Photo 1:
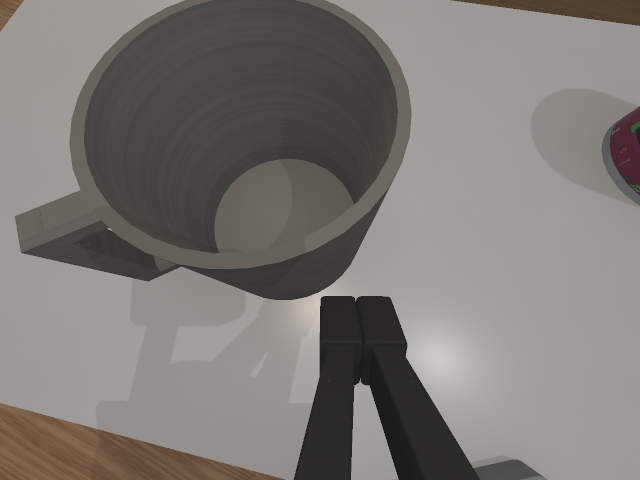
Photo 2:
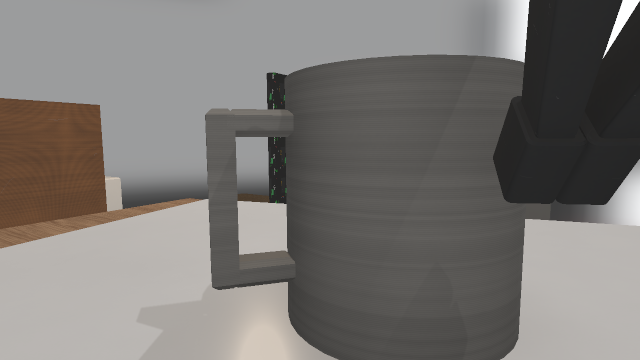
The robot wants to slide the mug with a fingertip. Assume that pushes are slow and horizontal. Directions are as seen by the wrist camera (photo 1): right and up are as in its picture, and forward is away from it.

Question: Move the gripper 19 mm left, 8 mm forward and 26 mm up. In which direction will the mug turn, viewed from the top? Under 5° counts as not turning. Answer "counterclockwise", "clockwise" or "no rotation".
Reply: no rotation
